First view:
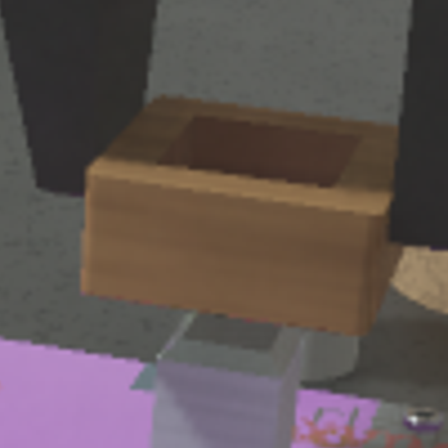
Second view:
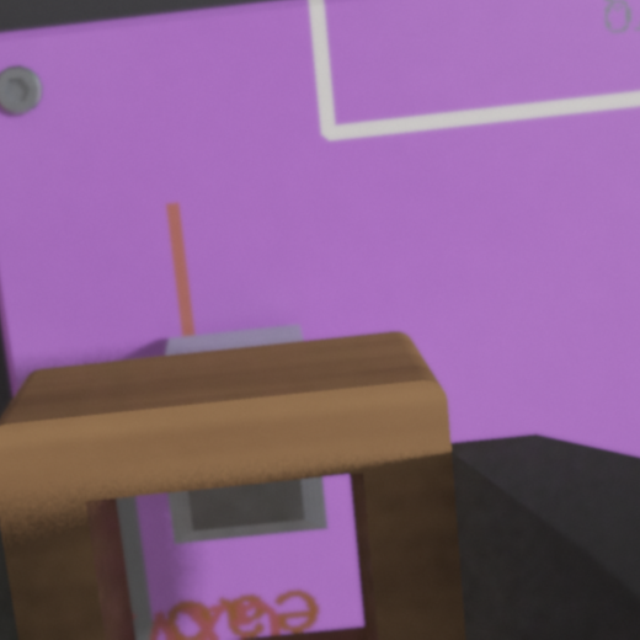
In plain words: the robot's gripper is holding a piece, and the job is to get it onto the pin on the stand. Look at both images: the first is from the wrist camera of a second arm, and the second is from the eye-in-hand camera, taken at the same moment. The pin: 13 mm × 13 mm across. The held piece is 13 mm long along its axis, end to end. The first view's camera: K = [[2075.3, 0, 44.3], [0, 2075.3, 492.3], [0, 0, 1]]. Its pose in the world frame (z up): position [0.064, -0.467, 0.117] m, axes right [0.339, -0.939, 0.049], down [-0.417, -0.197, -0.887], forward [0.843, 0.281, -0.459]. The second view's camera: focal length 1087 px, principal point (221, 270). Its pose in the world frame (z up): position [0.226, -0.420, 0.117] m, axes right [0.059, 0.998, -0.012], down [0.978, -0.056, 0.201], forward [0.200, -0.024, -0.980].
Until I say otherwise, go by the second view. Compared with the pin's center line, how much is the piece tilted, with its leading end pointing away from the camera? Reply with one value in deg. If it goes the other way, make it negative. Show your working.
If it were straight, the piece would be seen about 25° from end-on
It's seen about 25° from end-on
Its rear end leans 25 - 25 = 0°
So: 0
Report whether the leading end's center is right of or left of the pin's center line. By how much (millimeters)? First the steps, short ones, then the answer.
Leading end at (237, 531), pin at (242, 472)
Gap along the axis ≈ 6.3 mm
Pushed straight on, it lands at (237, 497)
Its miss has a component of 5.5 px left
Scale that way ≈ 12.24 px/mm
Offset = 5.5 / 12.24 = 0.4 mm
So: left, 0.4 mm
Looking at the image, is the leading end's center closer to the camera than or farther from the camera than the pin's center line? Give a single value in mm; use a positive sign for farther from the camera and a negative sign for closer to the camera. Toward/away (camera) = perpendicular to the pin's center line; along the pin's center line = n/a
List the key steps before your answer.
The second view: leading end at (237, 531), pin at (242, 472)
The first view: leading end at (250, 266), pin at (234, 329)
Let g be the gap along the axis, d the offset away from the second view's camera, and s the offset to the right in the second view
s ≈ -0.5 mm
In the second view it looks 4.4 mm out along the axis: 0.38 g + 0.93 d + 0.01 s = 4.4
In the first view it looks 6.6 mm out along the axis: 0.92 g + 0.37 d + 0.1 s = 6.6
Solving: g = 6.4 mm, d = 2.1 mm
So: 2.1
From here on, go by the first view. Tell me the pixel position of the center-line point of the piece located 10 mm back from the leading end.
(259, 174)
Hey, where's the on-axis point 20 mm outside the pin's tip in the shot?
(252, 144)
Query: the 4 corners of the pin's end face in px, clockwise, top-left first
(200, 306), (286, 320), (269, 352), (180, 338)
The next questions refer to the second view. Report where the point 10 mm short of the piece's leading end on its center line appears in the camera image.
(238, 595)
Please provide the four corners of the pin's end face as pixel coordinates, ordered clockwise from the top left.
(179, 425), (293, 413), (304, 519), (193, 531)
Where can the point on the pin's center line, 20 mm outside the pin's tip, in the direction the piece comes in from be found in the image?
(245, 593)
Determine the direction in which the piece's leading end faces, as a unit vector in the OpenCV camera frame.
[0.01, -0.20, 0.98]
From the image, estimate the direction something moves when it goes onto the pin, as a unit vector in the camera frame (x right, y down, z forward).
[0.01, -0.20, 0.98]
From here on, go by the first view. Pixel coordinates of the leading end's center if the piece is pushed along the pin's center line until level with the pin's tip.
(244, 322)
